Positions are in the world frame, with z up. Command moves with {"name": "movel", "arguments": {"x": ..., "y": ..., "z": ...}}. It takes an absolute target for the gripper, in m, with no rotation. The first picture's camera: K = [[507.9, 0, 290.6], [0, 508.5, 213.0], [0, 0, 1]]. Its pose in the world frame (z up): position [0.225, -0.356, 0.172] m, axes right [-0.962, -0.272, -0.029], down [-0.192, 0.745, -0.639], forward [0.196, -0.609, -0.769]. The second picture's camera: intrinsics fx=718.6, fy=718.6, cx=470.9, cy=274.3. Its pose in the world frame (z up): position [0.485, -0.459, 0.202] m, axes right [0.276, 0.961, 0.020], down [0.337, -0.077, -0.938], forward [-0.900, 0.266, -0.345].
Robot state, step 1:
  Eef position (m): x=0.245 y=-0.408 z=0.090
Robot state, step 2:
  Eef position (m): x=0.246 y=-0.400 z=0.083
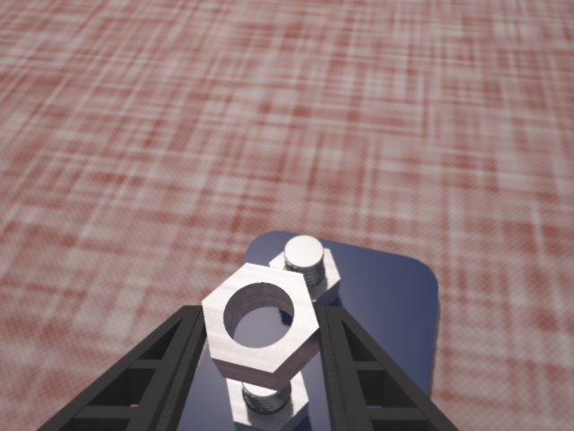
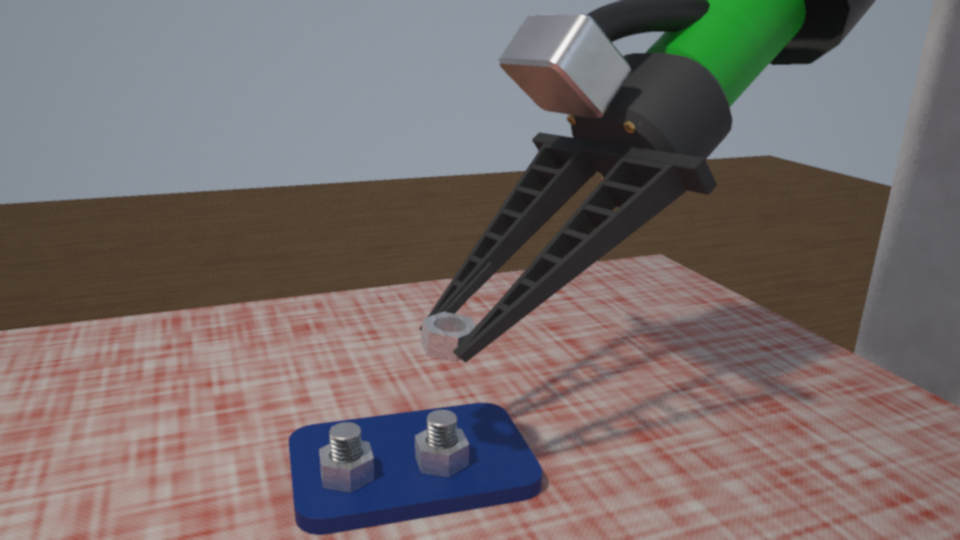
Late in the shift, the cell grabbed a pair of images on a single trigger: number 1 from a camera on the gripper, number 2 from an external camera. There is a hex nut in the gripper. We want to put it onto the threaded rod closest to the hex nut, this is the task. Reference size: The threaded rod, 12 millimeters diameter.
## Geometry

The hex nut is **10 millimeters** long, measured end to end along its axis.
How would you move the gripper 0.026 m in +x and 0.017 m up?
{"name": "movel", "arguments": {"x": 0.272, "y": -0.400, "z": 0.100}}
